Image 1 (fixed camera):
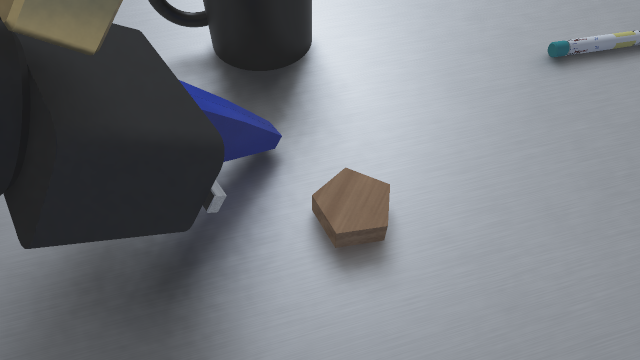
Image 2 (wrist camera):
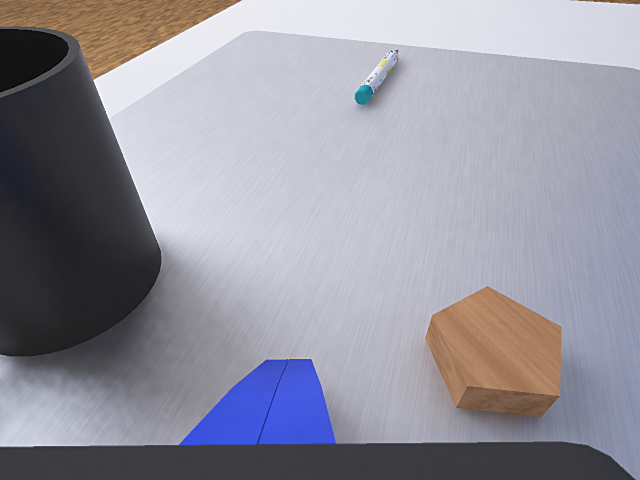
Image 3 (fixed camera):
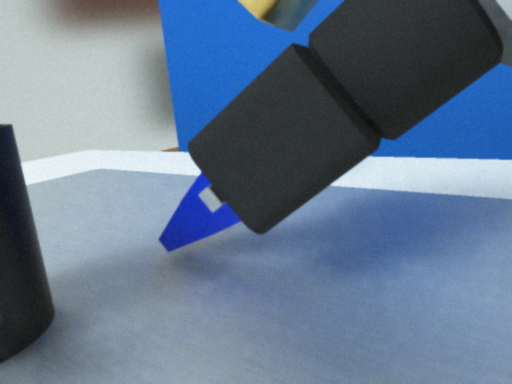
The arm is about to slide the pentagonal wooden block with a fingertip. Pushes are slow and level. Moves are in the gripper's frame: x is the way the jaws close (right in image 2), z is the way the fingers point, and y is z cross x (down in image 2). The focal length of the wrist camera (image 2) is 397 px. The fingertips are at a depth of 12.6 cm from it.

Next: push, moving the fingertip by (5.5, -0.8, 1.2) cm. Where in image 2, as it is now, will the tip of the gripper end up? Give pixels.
(451, 332)

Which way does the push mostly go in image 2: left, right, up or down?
right

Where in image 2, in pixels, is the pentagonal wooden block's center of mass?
(493, 350)

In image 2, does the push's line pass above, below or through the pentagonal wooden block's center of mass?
Above it

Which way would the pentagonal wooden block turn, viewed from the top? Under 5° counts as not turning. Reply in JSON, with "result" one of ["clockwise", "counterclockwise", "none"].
{"result": "clockwise"}
